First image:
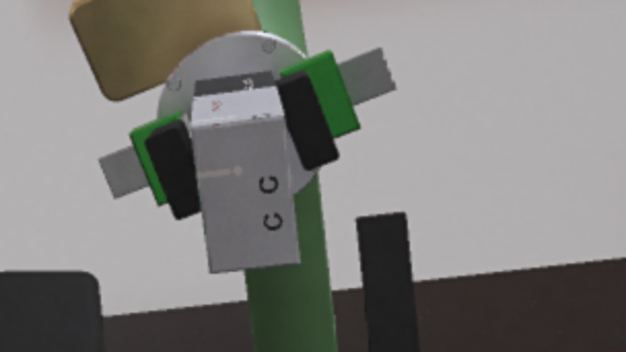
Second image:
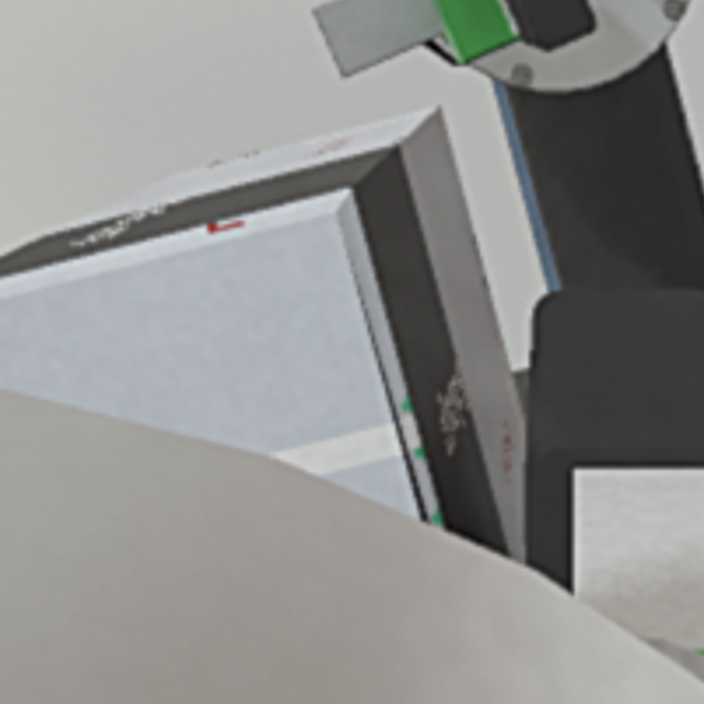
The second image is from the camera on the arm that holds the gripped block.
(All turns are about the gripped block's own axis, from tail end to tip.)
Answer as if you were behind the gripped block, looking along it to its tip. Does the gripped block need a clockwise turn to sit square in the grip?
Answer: Yes
